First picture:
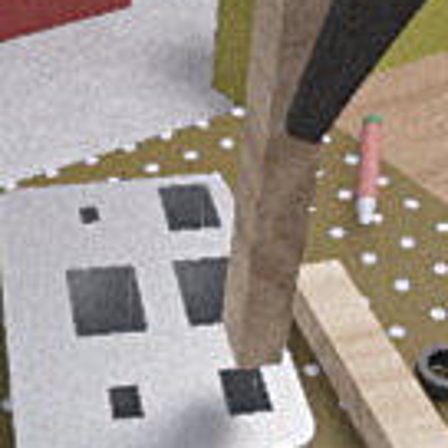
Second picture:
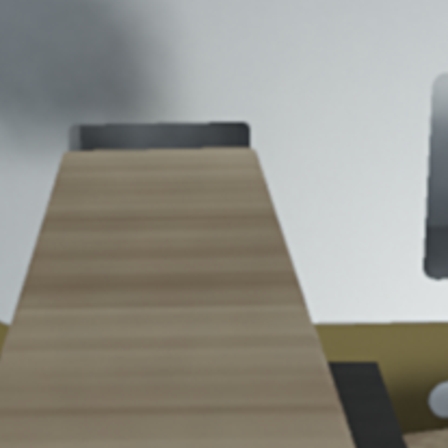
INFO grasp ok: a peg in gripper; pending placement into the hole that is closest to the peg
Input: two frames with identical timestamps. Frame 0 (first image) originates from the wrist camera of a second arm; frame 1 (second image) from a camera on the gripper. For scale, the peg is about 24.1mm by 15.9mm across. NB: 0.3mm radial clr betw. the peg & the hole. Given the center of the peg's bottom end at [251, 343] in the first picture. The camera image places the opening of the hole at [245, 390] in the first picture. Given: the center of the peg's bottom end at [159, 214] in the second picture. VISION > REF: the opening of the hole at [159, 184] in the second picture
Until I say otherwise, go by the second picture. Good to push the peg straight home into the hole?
Yes. It's lined up and straight, so slide it straight in.
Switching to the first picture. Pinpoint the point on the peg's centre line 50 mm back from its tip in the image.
[271, 204]
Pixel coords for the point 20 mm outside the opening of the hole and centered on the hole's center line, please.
[251, 345]
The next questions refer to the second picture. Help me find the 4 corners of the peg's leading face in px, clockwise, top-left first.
[61, 151], [257, 147], [255, 275], [65, 278]
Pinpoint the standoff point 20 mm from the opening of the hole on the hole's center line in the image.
[159, 213]
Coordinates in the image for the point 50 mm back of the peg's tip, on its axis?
[160, 318]
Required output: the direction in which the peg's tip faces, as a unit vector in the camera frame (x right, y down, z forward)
[0.04, -0.39, 0.92]
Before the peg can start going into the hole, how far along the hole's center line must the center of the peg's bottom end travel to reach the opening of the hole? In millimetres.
21 mm
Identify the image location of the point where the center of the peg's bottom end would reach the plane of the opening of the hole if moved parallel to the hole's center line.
[159, 183]
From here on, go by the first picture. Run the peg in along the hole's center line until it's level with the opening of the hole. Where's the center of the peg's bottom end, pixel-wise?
[245, 390]
